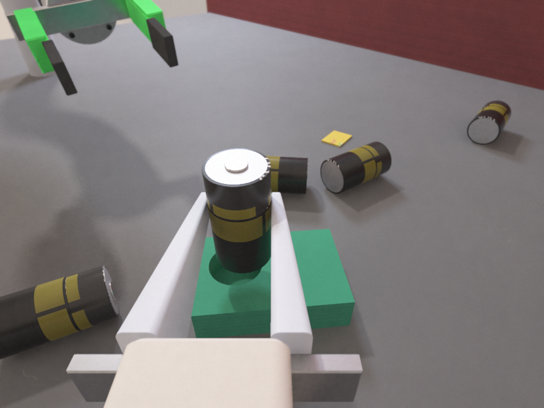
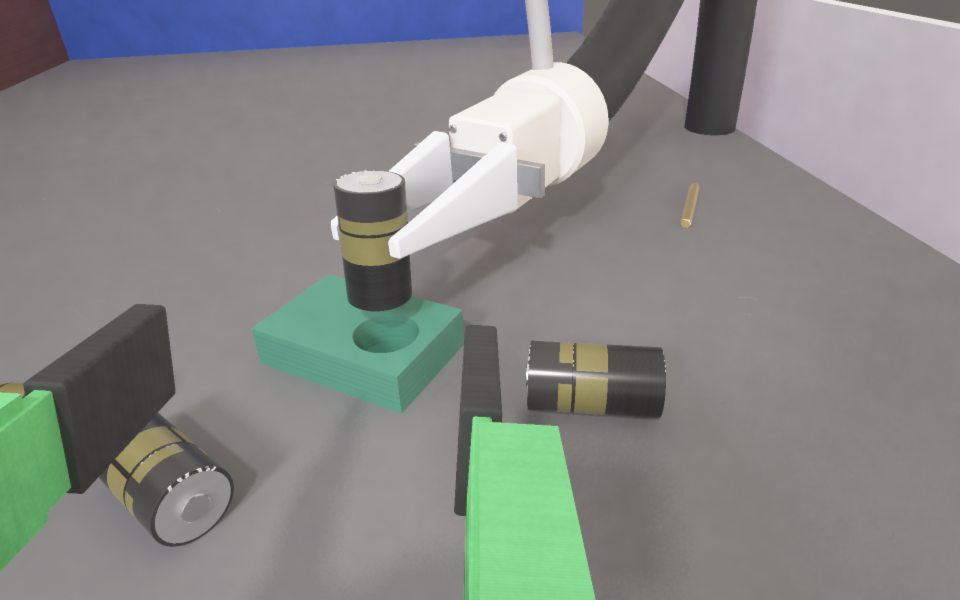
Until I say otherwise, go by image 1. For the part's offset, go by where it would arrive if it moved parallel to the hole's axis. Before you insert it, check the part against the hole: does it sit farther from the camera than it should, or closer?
Closer
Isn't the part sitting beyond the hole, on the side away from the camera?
No
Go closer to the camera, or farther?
Farther.
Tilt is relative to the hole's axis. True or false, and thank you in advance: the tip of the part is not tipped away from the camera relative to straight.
False
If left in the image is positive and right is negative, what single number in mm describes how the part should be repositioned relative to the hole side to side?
+5.8 mm
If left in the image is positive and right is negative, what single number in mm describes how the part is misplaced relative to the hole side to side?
-5.8 mm
